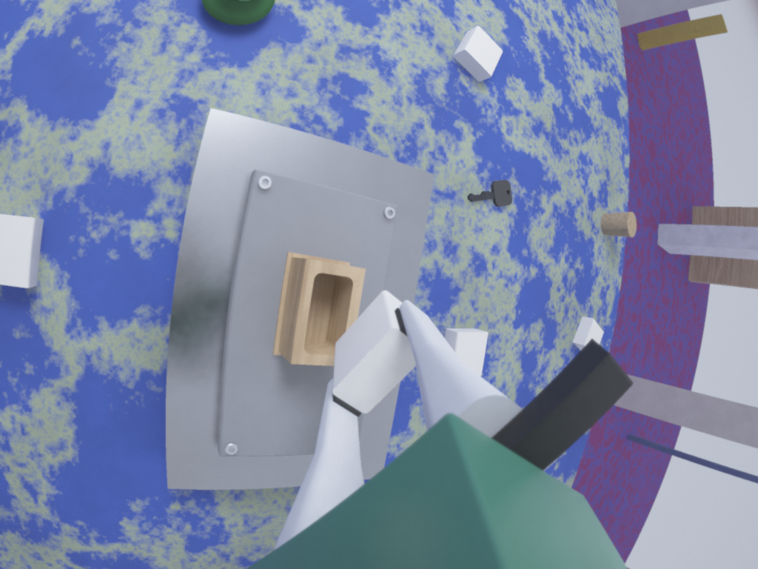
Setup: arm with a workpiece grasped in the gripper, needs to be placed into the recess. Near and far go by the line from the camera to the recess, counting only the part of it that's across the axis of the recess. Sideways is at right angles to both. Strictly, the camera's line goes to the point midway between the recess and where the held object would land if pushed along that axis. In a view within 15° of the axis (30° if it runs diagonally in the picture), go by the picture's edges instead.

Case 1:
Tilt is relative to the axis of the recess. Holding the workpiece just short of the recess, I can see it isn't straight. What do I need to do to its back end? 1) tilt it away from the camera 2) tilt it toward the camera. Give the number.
1
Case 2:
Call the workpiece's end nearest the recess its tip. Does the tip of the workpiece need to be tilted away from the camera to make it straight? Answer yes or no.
no
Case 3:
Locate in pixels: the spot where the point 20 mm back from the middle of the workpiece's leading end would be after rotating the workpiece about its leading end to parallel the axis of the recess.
(399, 339)
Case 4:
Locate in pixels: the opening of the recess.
(328, 315)
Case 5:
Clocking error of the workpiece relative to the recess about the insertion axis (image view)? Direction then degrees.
CW 26 deg
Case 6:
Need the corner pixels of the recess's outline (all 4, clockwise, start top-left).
(315, 271), (354, 277), (342, 355), (303, 353)
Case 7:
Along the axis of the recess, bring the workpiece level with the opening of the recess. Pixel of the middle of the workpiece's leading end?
(355, 321)
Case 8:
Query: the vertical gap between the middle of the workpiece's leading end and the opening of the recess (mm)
16.3
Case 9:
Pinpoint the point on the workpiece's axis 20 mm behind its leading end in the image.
(376, 352)
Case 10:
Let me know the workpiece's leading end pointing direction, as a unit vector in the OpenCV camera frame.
[-0.07, -0.32, 0.95]
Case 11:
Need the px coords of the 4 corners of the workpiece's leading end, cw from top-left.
(384, 288), (412, 311), (362, 365), (333, 345)
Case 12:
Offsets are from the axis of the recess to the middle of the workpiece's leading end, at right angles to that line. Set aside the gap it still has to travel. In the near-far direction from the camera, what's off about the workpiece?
It's too far from the camera.
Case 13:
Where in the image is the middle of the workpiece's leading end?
(372, 328)
